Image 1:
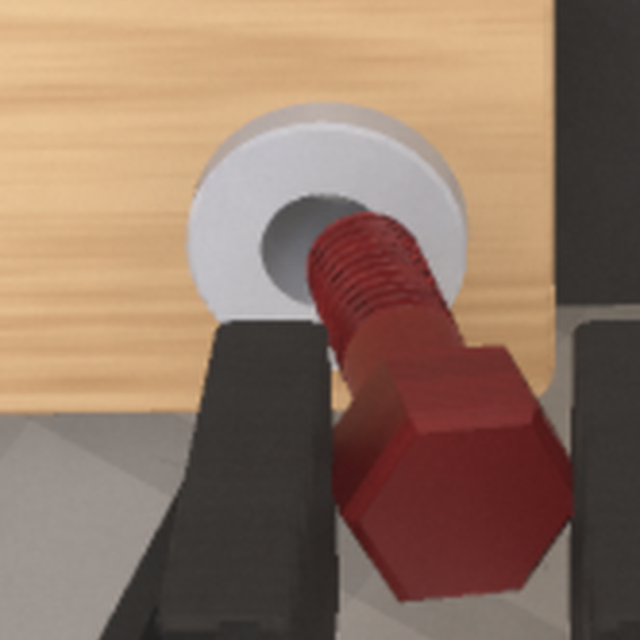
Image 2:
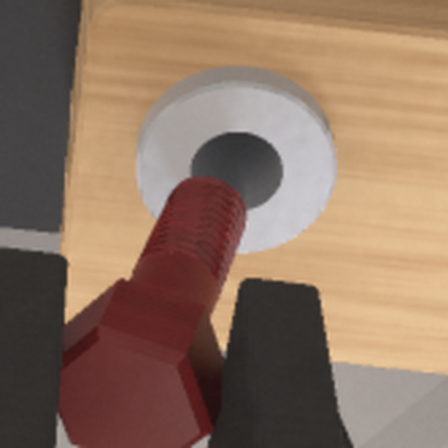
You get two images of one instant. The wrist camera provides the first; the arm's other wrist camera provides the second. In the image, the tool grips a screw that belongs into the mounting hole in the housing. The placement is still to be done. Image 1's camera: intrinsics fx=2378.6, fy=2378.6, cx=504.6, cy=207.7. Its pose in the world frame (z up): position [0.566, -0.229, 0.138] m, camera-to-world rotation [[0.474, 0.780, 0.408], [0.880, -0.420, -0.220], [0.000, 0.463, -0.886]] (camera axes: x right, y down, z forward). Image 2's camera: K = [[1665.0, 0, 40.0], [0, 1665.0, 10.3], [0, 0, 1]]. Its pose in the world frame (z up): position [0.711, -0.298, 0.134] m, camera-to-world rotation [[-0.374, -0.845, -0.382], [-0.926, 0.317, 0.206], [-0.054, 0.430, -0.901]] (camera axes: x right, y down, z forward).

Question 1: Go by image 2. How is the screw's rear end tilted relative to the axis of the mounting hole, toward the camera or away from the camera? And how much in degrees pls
Toward, 2 degrees
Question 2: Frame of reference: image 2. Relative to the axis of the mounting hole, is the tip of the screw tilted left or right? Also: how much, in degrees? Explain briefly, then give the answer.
Tip at x=207, y=210
30 mm back along its center line: x=126, y=401
If it were straight, that would be at x=221, y=415
The difference has a component of 93.3 px left
At about 12.67 px/mm, that's 93.3 / 12.67 = 7.4 mm
Its rear end leans asin(7.4 / 30) = 14° that way, so its tip points right
Answer: Right, 14 degrees
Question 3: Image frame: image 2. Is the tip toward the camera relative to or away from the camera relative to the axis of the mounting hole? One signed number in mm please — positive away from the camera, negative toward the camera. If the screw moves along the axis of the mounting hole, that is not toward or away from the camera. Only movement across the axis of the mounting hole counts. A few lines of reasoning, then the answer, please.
Image 2: tip at x=207, y=210, mounting hole at x=236, y=172
Image 1: tip at x=361, y=262, mounting hole at x=326, y=251
Let g be the gap along the axis, d the offset away from image 2's camera, and s the offset to the right in image 2
s ≈ -3.1 mm
In image 2 it looks 3.4 mm out along the axis: 0.52 g + 0.86 d + 0.02 s = 3.4
In image 1 it looks 0.4 mm out along the axis: 0.48 g - 0.81 d + 0.33 s = 0.4
Solving: g = 4.8 mm, d = 1.1 mm
Answer: 1.1
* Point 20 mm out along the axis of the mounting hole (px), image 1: x=304, y=407
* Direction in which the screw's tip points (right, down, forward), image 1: [-0.25, -0.43, 0.87]
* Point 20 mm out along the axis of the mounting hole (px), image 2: x=248, y=292
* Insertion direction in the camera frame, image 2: [0.05, -0.43, 0.90]
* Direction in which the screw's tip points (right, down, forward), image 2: [0.30, -0.40, 0.87]
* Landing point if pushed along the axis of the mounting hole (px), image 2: x=205, y=184
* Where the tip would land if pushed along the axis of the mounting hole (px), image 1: x=365, y=229
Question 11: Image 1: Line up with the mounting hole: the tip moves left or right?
Left
